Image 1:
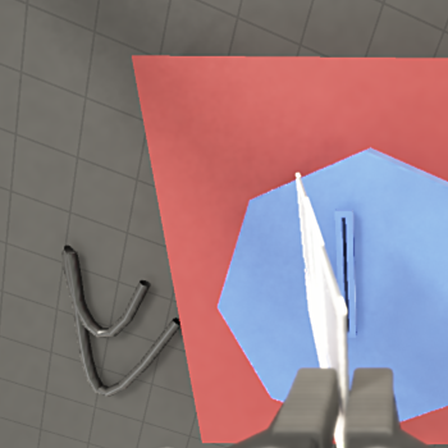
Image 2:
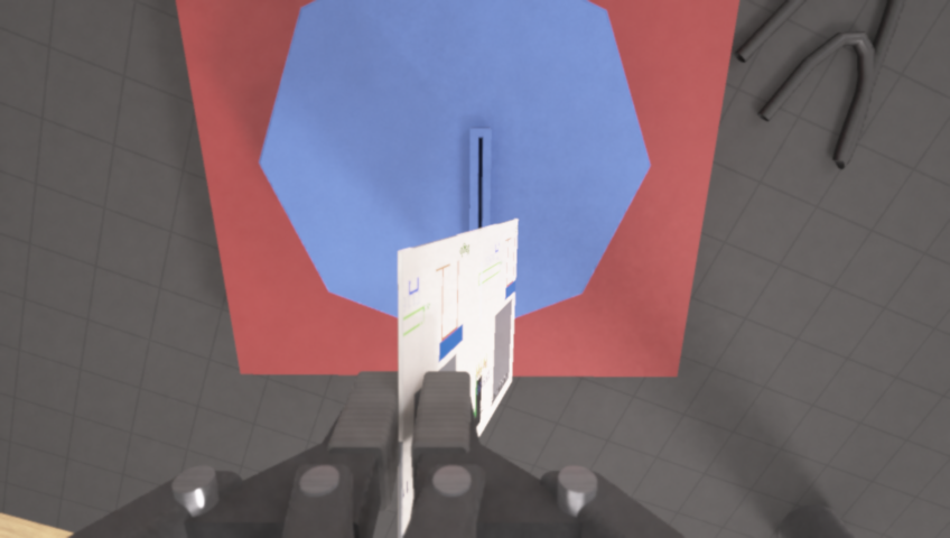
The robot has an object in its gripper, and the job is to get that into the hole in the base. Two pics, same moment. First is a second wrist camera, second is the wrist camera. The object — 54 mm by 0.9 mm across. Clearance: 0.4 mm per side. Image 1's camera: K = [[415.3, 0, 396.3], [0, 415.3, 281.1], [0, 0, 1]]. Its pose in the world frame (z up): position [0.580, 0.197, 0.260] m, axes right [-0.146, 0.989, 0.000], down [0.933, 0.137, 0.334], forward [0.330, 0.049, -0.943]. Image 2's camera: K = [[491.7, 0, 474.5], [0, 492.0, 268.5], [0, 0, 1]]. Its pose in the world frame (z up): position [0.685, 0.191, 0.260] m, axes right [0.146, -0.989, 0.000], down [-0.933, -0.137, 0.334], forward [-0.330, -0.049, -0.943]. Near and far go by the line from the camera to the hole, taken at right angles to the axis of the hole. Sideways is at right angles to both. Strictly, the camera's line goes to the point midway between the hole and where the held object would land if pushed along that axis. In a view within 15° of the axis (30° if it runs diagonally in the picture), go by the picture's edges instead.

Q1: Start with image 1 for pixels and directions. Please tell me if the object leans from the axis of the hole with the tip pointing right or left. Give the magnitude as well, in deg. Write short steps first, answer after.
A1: Tip at (304, 247)
50 mm back along its center line: (323, 323)
If it were straight, that would be at (263, 297)
The difference has a component of 65.3 px right
At about 3.92 px/mm, that's 65.3 / 3.92 = 16.7 mm
Its rear end leans asin(16.7 / 50) = 20° that way, so its tip points left
So: Left, 20 degrees
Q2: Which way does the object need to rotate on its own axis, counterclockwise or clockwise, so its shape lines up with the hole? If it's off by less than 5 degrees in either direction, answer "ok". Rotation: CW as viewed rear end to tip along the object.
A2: ok
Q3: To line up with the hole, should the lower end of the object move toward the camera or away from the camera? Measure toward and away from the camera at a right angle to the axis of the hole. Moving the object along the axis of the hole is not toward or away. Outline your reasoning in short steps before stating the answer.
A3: Image 1: tip at (304, 247), hole at (345, 277)
Image 2: tip at (513, 302), hole at (479, 213)
Let g be the gap along the axis, d the offset away from image 1's camera, and s the offset to the right in image 1
s ≈ -20.4 mm
In image 1 it looks -5.6 mm out along the axis: 0.35 g + 0.93 d + 0.15 s = -5.6
In image 2 it looks 29.1 mm out along the axis: 0.23 g - 0.82 d - 0.52 s = 29.1
Solving: g = 30.2 mm, d = -14.1 mm
So: Away
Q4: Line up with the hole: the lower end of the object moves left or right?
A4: Right
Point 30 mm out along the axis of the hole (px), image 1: (336, 303)
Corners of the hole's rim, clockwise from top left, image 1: (341, 219), (345, 219), (349, 331), (345, 331)
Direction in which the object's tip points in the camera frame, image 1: [-0.29, -0.48, 0.83]
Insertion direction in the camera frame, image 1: [0.00, -0.33, 0.94]
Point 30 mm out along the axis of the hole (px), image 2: (480, 235)
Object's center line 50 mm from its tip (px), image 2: (467, 349)
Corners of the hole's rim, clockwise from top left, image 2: (478, 139), (483, 139), (481, 281), (477, 281)
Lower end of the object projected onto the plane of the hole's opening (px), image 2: (507, 270)
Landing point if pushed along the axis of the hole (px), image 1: (319, 229)
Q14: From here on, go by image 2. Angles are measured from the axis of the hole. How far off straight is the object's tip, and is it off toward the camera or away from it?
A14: 12°, away from the camera
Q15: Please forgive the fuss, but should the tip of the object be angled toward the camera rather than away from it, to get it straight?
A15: Yes
